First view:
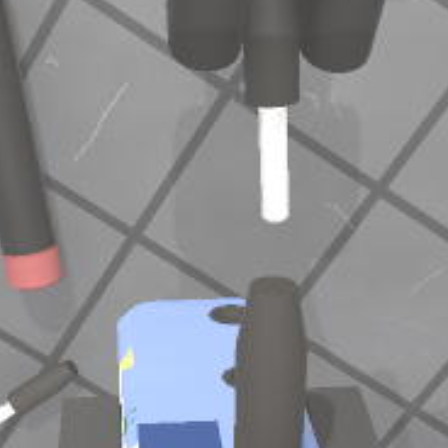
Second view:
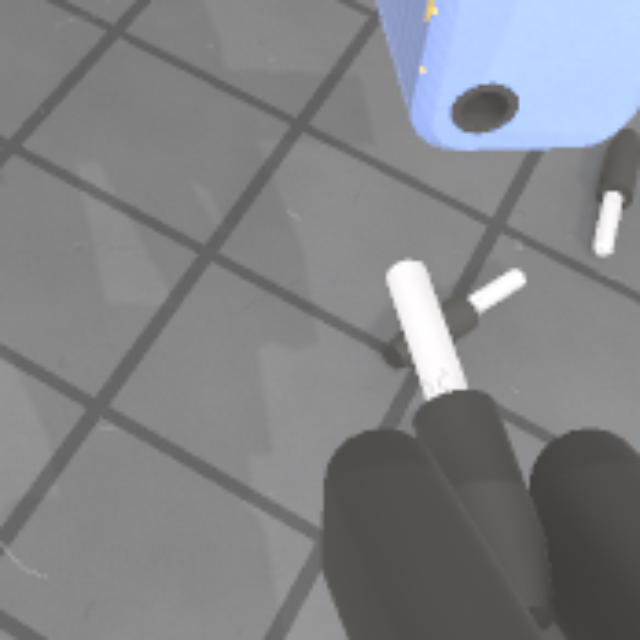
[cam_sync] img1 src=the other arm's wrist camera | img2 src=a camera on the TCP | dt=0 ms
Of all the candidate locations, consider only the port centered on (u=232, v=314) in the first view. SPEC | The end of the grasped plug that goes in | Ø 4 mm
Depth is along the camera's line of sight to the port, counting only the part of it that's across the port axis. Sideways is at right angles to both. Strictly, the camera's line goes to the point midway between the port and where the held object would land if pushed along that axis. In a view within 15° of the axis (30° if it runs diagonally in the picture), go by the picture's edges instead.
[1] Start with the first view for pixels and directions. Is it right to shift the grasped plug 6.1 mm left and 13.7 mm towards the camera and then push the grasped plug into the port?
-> Not yet. Tilt the grasped plug's tail end 3° right, pivoting on its tip. Then make that move, and slide it straight in.
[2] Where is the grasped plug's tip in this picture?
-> [275, 219]
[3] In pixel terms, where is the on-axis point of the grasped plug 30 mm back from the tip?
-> [270, 13]
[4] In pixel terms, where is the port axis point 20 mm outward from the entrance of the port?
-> [233, 180]
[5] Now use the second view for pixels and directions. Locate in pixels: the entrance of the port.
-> [484, 108]
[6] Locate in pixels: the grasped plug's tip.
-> [404, 269]
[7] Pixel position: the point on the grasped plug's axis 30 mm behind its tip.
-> [492, 527]
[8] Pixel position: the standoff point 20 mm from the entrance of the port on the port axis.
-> [536, 260]
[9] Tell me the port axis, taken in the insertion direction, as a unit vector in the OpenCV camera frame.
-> [-0.03, -0.69, 0.73]
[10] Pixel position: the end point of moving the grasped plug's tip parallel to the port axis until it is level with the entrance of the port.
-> [386, 200]
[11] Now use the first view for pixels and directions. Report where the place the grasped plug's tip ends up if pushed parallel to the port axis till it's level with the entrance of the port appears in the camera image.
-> [273, 277]
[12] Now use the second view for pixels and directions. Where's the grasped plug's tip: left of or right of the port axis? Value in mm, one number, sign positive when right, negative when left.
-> -11.9
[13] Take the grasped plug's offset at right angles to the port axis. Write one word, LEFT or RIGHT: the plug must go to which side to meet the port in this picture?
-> RIGHT
